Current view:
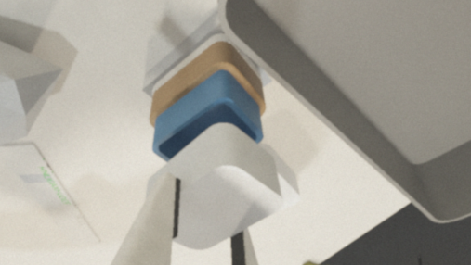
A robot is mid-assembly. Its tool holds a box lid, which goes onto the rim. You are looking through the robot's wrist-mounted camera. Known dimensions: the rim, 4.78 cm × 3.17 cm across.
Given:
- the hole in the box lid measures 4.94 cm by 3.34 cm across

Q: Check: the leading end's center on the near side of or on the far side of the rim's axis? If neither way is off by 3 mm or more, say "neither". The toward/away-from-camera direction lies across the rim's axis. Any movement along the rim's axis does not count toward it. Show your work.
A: Leading end at [209, 174], rim at [206, 143]
Gap along the axis ≈ 16.1 mm
Pushed straight on, it lands at [209, 149]
Its miss has a component of 5.6 px to the far side
Scale that way ≈ 1.53 px/mm
Offset = 5.6 / 1.53 = 3.7 mm
Final answer: far side

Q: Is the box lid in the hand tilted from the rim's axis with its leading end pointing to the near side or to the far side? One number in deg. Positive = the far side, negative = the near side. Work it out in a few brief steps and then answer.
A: Leading end at [209, 174]
20 mm back along its center line: [210, 209]
If it were straight, that would be at [209, 210]
The difference has a component of 0.5 px to the near side
At about 1.37 px/mm, that's 0.5 / 1.37 = 0.4 mm
Its back end leans asin(0.4 / 20) = 1° that way, so its leading end points to the far side
Final answer: 1

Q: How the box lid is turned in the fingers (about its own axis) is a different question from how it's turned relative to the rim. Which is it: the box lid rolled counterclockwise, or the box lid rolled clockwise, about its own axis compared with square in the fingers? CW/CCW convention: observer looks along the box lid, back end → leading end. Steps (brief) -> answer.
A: Across its leading end, its midline runs from [172, 201] to [254, 141]
Square in the fingers, that would run from [168, 199] to [258, 144]
So it's rolled about 6° counterclockwise
Final answer: counterclockwise

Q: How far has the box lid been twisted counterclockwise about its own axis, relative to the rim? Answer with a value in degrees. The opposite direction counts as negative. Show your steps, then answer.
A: Across its leading end, its midline runs from [172, 201] to [254, 141]
Matched to the rim, that would run from [168, 199] to [258, 144]
So it's rolled about 6° counterclockwise
Final answer: 6

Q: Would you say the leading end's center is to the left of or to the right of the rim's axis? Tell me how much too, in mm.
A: right, 1.1 mm

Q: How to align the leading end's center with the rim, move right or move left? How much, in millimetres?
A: left, 1.1 mm

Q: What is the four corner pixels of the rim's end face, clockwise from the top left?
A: [147, 148], [225, 93], [267, 138], [192, 181]

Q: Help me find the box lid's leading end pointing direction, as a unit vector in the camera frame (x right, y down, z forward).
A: [-0.04, -0.81, 0.59]
